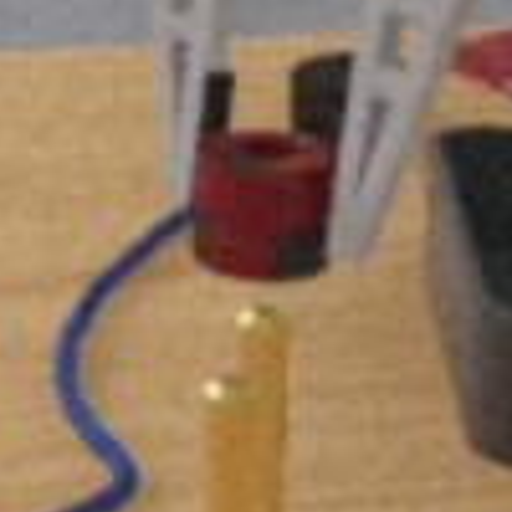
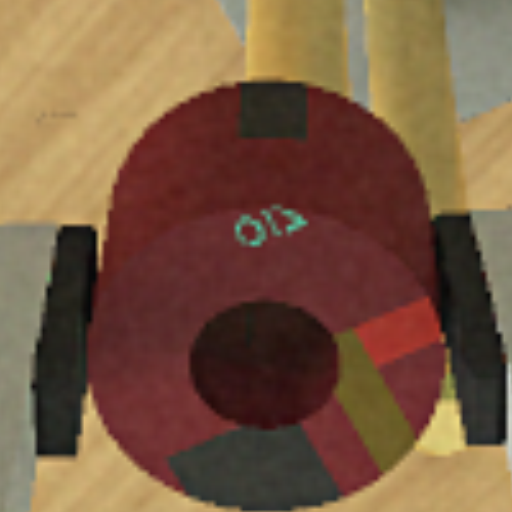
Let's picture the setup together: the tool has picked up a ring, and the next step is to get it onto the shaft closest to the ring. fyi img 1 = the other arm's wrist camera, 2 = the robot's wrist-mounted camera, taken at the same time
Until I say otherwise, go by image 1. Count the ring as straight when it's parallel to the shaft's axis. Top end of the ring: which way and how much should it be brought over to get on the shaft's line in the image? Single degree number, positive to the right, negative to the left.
-3°
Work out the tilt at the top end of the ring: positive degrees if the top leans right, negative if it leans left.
+3°
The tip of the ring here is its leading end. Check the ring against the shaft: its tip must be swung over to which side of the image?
Right
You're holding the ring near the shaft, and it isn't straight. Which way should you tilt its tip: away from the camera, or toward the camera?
away
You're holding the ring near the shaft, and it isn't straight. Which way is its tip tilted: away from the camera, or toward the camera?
toward
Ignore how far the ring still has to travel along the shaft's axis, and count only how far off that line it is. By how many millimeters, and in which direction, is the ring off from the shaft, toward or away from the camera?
2.4 mm away from the camera
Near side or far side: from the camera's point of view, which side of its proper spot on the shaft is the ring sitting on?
Far side
